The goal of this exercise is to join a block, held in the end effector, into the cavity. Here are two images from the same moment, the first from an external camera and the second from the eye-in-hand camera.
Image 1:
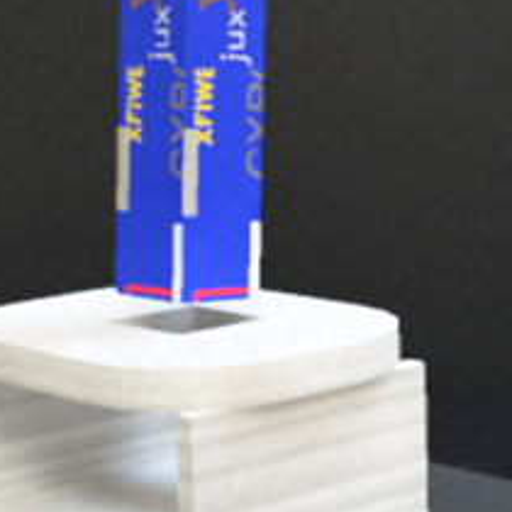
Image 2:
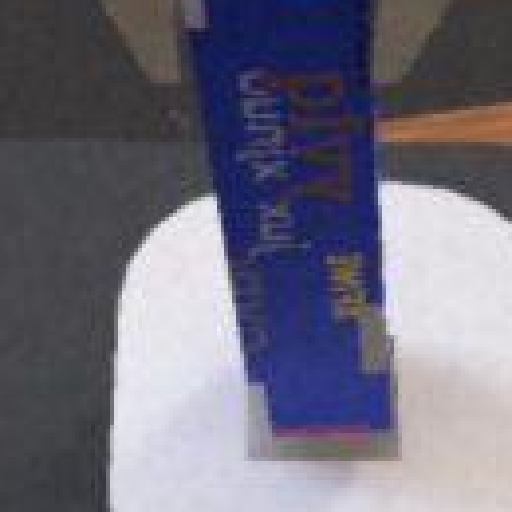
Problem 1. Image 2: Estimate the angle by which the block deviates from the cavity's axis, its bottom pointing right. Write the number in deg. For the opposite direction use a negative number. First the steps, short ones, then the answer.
Bottom at [323, 378]
50 mm back along its center line: [289, 71]
If it were straight, that would be at [339, 61]
The difference has a component of 49.8 px left
At about 11.5 px/mm, that's 49.8 / 11.5 = 4.3 mm
Its top leans asin(4.3 / 50) = 5° that way, so its bottom points right
So: 5
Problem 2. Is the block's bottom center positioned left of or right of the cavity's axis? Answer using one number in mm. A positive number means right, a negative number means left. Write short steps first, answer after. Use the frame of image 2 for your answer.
Bottom at [323, 378], cavity at [322, 395]
Gap along the axis ≈ 3.3 mm
Pushed straight in, it lands at [322, 395]
Its miss has a component of 0.1 px right
Scale that way ≈ 9.13 px/mm
Offset = 0.1 / 9.13 = 0.0 mm
So: 0.0
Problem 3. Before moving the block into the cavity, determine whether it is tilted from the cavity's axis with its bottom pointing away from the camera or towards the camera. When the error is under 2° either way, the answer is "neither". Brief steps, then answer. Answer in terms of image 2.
If it were straight, the block would be seen about 34° from end-on
It's seen about 33° from end-on
Its top leans 34 - 33 = 1° towards the camera, so its bottom points away from the camera
So: neither
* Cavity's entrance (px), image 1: [187, 319]
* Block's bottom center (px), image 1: [186, 296]
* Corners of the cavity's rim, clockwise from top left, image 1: [105, 321], [193, 304], [269, 318], [180, 335]
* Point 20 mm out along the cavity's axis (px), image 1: [182, 180]
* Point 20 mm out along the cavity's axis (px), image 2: [327, 287]
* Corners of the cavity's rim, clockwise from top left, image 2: [246, 333], [395, 334], [400, 461], [245, 460]
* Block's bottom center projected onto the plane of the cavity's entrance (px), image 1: [187, 319]
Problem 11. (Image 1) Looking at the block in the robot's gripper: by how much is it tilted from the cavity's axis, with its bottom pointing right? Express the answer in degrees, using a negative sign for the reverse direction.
-3
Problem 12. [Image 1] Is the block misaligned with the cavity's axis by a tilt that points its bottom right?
No
